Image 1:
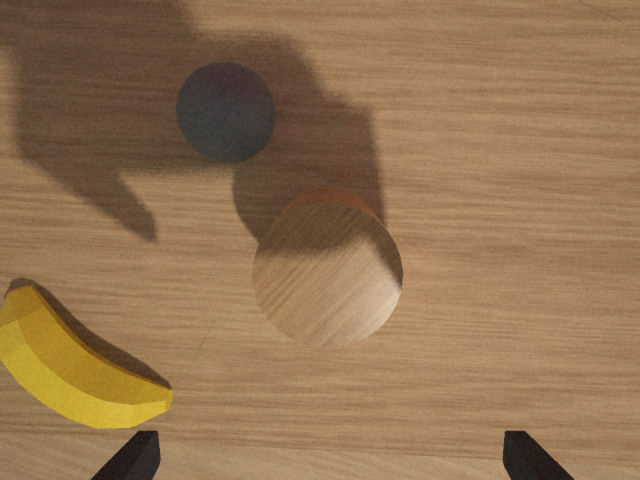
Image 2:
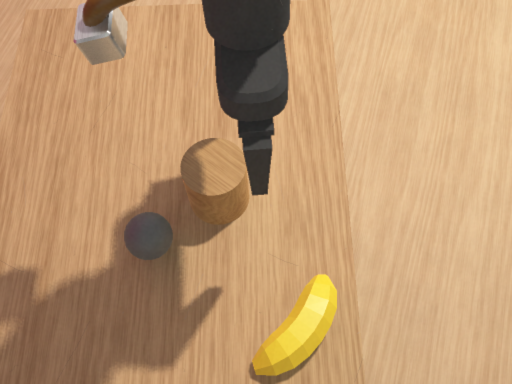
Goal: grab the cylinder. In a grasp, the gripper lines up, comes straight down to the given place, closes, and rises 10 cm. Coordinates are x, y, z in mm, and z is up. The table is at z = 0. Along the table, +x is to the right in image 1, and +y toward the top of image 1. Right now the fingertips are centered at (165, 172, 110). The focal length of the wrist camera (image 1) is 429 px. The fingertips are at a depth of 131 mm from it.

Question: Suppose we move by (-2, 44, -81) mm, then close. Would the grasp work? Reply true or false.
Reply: true

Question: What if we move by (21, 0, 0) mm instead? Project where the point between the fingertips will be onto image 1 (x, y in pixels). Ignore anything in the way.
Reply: (398, 446)

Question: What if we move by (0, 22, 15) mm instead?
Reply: (330, 408)
